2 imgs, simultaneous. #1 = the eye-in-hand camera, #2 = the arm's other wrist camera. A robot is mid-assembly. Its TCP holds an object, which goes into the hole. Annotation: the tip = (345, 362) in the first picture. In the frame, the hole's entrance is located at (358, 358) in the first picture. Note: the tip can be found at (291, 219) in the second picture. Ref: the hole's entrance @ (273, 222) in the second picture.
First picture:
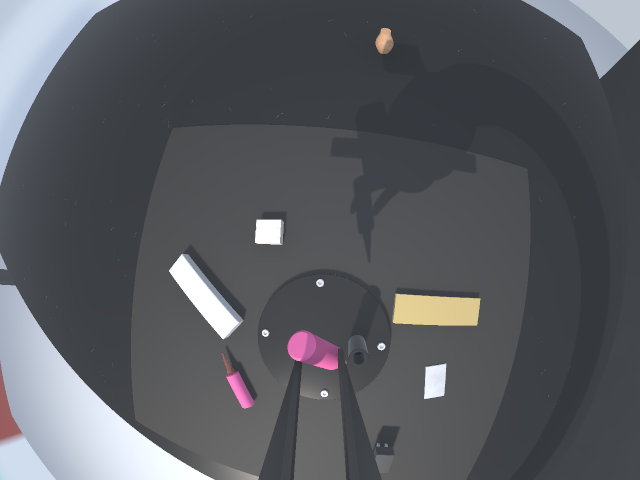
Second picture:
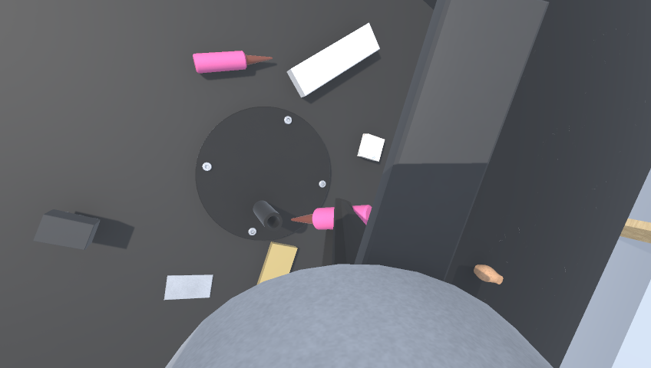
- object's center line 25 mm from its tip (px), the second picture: (322, 218)
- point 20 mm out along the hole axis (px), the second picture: (281, 230)

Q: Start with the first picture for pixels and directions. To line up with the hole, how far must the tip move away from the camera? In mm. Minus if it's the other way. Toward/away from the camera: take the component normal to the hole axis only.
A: 5

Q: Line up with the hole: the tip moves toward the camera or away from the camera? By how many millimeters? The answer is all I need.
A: 5 mm away
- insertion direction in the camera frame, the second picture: [-0.42, -0.16, 0.89]
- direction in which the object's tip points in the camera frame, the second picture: [-0.80, 0.10, 0.59]
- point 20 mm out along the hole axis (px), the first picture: (360, 368)
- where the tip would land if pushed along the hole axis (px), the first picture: (346, 352)

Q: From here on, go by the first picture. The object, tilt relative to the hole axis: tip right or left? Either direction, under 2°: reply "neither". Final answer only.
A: right

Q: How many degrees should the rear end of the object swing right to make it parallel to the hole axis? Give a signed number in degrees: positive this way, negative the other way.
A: 17

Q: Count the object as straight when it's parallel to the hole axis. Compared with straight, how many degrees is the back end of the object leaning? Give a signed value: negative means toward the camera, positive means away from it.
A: -28°

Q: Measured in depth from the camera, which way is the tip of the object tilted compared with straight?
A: Away from the camera
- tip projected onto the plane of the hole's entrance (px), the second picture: (282, 211)

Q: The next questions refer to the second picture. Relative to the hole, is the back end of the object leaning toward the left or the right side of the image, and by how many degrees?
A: Toward the right side, 30 degrees

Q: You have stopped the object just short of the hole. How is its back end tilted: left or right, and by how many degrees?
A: Right, 30°
